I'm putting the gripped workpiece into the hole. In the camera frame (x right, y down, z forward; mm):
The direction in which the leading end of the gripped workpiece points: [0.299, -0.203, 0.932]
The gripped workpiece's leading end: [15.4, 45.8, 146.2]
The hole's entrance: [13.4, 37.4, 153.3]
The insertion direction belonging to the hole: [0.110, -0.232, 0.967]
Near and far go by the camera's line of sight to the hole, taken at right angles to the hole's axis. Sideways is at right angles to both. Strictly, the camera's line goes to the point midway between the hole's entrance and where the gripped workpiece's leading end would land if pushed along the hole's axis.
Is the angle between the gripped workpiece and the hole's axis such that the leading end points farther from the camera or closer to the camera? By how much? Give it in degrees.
farther, 1 deg
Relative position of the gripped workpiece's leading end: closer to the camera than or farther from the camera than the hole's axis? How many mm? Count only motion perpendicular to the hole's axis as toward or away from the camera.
farther, 6 mm
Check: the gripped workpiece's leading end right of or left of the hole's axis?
right
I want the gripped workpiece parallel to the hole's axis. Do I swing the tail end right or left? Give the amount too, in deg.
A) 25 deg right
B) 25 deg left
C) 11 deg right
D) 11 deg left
C
